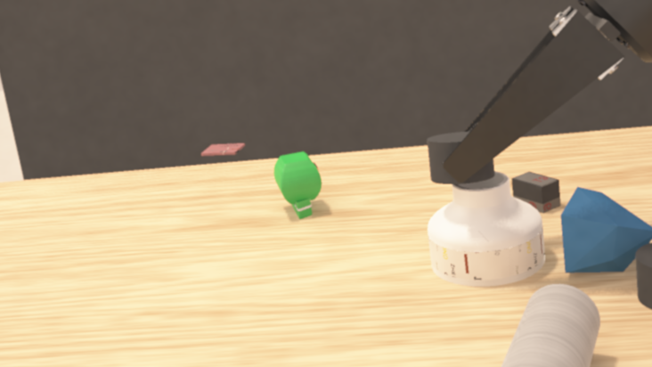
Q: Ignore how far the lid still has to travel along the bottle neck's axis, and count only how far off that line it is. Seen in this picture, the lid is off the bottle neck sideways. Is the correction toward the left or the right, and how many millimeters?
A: Toward the right, 10 mm

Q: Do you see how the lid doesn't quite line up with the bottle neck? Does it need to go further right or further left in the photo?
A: It needs to go further right.

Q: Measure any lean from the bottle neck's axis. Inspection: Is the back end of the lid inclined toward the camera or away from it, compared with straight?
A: The back end is inclined 9° away from the camera.

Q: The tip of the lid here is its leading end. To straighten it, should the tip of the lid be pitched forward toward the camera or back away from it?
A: The tip should be pitched back away from the camera.

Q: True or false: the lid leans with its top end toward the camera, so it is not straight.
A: False
